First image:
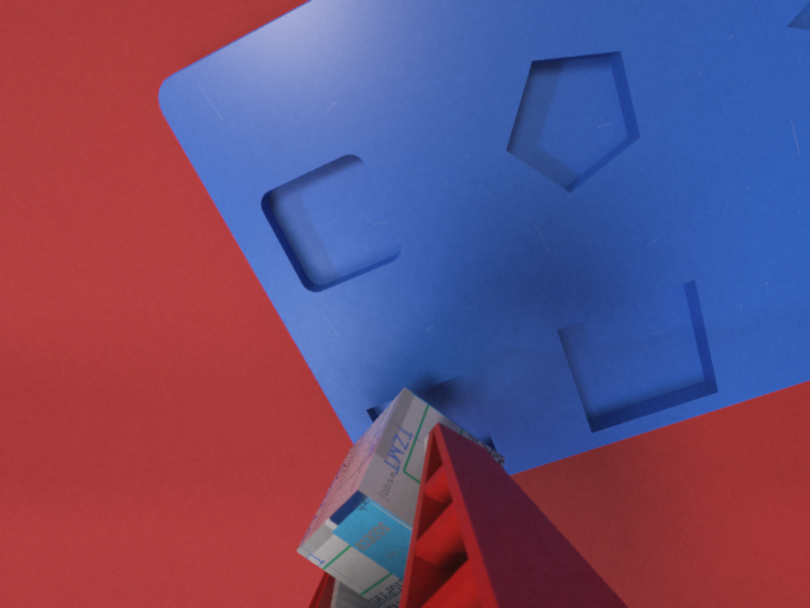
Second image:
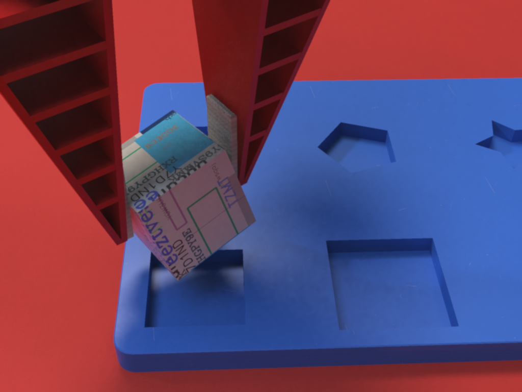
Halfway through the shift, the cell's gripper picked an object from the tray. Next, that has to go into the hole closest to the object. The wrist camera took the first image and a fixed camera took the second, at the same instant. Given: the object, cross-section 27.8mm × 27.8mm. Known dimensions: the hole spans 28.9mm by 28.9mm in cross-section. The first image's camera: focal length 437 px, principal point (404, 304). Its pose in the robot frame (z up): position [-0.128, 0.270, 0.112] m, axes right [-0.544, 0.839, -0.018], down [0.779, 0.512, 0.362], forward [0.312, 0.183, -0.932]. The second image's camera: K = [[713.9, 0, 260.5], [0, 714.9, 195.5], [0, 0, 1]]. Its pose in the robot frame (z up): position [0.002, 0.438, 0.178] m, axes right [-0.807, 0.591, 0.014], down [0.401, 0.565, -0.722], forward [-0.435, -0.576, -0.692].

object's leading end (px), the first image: (422, 451)
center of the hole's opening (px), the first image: (433, 432)
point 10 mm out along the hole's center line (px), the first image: (435, 457)
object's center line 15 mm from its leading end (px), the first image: (405, 504)
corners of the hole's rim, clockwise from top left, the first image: (365, 409), (463, 374), (498, 454), (407, 484)
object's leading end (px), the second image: (193, 227)
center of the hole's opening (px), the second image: (196, 286)
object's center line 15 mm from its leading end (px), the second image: (174, 192)
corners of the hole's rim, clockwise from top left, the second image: (150, 251), (242, 249), (245, 324), (144, 327)
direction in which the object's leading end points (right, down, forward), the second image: [0.28, 0.68, 0.68]
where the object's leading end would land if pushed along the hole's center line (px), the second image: (195, 265)
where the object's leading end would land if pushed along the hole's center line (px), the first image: (421, 410)

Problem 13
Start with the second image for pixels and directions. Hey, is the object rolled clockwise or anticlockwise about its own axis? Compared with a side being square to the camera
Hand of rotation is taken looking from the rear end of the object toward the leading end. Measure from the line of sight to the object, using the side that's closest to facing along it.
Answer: anticlockwise

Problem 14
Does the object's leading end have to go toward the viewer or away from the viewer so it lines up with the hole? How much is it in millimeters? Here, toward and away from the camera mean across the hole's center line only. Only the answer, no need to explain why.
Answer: toward, 8 mm

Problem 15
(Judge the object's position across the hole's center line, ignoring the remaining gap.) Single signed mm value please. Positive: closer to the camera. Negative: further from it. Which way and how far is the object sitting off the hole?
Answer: -8

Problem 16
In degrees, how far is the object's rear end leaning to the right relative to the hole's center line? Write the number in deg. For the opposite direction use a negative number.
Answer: -17.2

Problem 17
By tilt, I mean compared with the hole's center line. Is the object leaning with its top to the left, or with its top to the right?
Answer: Top to the left

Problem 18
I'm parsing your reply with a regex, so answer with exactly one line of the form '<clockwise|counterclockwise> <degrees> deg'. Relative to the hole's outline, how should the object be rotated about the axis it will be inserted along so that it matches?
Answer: clockwise 33.6 deg

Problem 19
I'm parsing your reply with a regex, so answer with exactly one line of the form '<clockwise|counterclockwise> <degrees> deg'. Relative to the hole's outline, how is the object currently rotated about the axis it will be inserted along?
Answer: counterclockwise 33.6 deg

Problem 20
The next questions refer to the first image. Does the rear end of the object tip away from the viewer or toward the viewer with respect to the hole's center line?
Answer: away

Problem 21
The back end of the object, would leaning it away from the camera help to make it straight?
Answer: No
